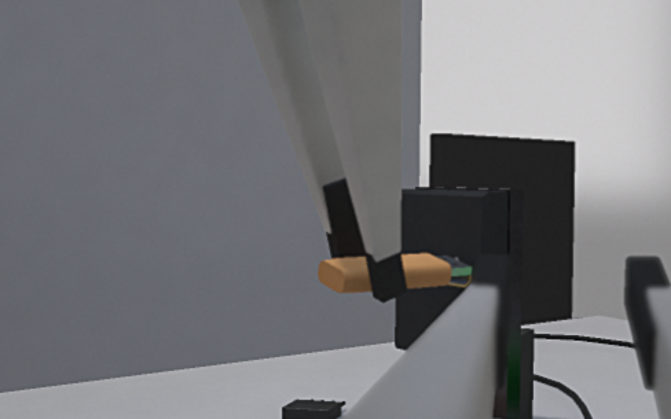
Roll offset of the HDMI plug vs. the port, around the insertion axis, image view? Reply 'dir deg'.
cw 11.4
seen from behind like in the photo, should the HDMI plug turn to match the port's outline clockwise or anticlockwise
anticlockwise
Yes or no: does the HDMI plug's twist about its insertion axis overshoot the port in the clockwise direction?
Yes
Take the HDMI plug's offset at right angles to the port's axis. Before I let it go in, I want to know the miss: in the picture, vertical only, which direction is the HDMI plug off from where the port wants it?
Up
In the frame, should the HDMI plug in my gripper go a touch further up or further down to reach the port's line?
down
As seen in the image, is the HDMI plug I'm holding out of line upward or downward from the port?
upward
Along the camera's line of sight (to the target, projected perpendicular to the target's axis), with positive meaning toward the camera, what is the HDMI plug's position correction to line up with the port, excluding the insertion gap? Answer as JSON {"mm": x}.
{"mm": -4.6}
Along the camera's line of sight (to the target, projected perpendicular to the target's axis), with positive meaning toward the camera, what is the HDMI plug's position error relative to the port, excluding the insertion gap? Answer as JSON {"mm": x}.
{"mm": 4.6}
